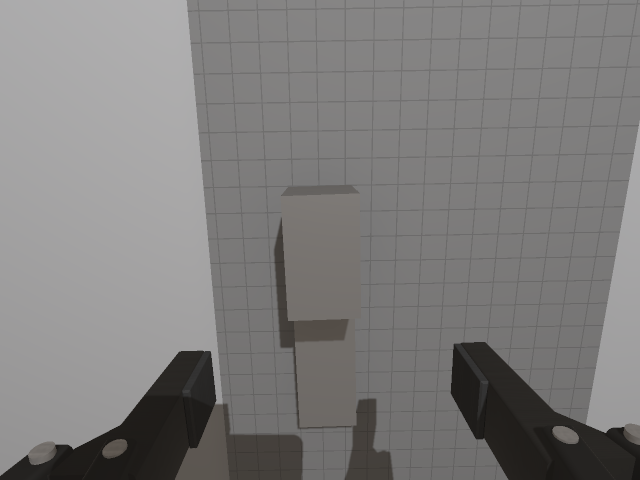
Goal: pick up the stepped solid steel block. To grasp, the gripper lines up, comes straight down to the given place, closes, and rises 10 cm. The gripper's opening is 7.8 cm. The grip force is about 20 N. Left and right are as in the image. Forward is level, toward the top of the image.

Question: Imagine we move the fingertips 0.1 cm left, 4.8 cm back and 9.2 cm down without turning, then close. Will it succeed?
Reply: No

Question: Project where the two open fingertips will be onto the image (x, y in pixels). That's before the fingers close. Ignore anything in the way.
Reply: (259, 356) and (389, 352)

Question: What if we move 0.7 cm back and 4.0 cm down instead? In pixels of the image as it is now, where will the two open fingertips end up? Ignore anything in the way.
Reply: (240, 335) and (417, 330)

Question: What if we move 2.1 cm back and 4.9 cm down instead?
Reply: (245, 354) and (411, 349)

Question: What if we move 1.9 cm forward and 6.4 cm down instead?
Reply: (247, 262) and (408, 257)

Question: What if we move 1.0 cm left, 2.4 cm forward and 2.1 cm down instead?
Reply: (197, 284) and (408, 278)
